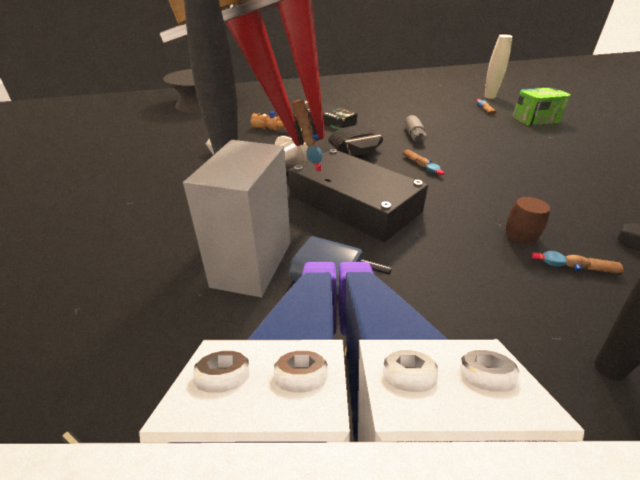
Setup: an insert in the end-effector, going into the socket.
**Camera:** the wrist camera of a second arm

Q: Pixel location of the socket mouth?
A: (327, 180)
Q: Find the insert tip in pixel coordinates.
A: (319, 170)
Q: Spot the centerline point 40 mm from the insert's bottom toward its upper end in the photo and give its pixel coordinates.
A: (301, 115)
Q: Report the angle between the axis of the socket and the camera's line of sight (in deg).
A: 62 deg
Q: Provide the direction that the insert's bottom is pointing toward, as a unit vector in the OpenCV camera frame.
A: [0.28, 0.86, 0.42]
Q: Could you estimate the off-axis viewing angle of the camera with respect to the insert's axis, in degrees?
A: 75 deg
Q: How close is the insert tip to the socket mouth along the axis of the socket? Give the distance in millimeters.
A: 6.0 mm
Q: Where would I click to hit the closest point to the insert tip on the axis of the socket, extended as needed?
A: (327, 172)
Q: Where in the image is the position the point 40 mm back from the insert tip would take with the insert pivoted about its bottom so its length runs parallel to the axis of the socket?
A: (319, 115)
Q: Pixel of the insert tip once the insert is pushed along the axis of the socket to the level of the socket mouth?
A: (319, 178)
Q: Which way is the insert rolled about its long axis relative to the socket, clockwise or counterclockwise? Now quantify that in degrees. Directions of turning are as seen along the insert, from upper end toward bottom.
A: Unclear from this view: somewhere between 33 deg clockwise and 38 deg counterclockwise. I'd look again from closer, or from another side.
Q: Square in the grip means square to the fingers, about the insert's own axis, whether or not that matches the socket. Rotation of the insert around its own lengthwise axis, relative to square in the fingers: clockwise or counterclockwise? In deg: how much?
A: Hard to tell from this view: somewhere between 49 deg clockwise and 22 deg counterclockwise. A closer look or another angle would help.
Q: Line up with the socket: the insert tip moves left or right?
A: right
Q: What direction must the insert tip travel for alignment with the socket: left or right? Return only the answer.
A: right
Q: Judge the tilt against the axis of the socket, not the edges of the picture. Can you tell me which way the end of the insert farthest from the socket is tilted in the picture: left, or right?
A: Left
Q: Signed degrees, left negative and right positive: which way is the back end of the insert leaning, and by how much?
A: -17°
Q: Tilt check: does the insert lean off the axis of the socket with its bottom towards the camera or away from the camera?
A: towards
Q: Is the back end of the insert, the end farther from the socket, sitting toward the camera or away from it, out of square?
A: Away from it
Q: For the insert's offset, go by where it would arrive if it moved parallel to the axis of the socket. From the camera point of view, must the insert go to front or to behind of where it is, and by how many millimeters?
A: To front, 3.0 mm
